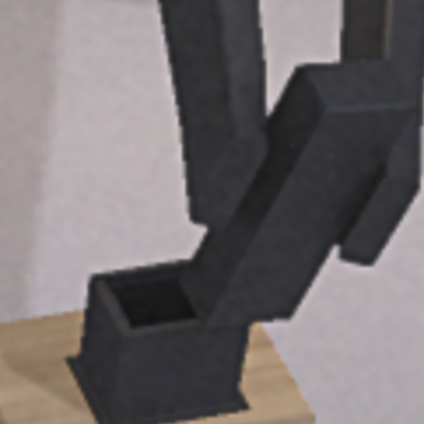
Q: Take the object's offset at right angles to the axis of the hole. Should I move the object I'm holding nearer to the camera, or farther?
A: I should move it farther.

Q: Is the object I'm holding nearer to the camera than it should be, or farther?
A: It's nearer than it should be.

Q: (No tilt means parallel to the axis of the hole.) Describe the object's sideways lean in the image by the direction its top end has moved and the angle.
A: Right, 14°

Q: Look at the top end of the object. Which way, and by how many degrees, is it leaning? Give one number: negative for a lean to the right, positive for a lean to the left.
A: -14°

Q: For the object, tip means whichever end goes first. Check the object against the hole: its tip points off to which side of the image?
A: Left

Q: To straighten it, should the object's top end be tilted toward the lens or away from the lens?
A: Away from the lens, 4 degrees.

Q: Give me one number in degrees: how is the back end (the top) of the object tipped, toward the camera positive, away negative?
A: +4°

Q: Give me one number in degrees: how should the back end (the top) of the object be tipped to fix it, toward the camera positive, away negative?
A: -4°

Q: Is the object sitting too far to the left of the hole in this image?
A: No

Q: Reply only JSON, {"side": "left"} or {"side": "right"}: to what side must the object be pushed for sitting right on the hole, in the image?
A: {"side": "left"}

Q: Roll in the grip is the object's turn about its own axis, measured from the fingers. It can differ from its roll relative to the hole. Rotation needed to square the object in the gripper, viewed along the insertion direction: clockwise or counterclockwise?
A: Clockwise

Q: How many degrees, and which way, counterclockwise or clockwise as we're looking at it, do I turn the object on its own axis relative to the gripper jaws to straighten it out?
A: 24 degrees clockwise

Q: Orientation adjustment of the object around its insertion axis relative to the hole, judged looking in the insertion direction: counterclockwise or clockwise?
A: clockwise

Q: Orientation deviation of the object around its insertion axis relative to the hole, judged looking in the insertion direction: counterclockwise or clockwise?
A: counterclockwise
